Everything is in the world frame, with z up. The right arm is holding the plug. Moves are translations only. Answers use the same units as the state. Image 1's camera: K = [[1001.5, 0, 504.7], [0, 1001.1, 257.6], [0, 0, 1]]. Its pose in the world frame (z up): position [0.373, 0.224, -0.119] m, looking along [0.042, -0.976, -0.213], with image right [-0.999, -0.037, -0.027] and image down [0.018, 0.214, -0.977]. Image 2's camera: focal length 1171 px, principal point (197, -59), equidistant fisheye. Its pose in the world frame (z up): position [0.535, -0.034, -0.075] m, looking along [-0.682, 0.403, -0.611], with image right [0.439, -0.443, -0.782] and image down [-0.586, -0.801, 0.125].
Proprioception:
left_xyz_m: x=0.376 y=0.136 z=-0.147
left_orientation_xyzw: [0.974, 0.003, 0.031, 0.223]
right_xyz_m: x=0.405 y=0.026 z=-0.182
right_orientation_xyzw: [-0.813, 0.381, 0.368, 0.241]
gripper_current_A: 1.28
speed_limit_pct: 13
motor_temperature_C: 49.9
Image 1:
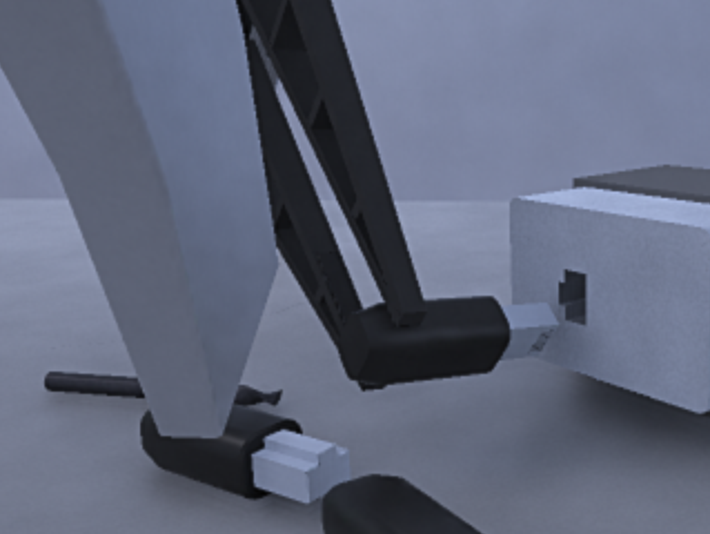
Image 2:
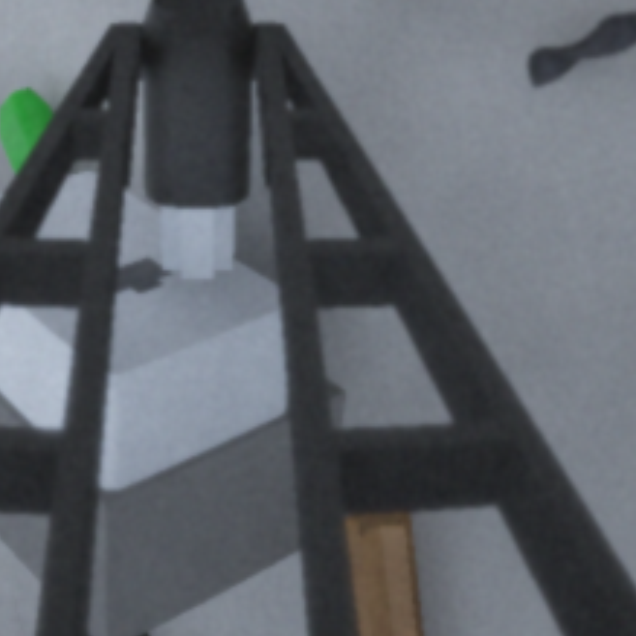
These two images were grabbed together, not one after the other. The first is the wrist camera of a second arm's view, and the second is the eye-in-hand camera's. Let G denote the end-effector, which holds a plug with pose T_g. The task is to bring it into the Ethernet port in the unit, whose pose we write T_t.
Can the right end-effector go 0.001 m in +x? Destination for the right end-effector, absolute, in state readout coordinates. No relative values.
x=0.406 y=0.026 z=-0.182
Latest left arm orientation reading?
[0.974, 0.003, 0.031, 0.223]
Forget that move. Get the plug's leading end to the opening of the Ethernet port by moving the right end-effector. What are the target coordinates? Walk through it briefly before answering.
Now at x=0.405 y=0.026 z=-0.182
Move by x=-0.007 y=0.003 z=0.008
x: 0.405 - 0.007 = 0.398
y: 0.026 + 0.003 = 0.029
z: -0.182 + 0.008 = -0.174
So: x=0.398 y=0.029 z=-0.174
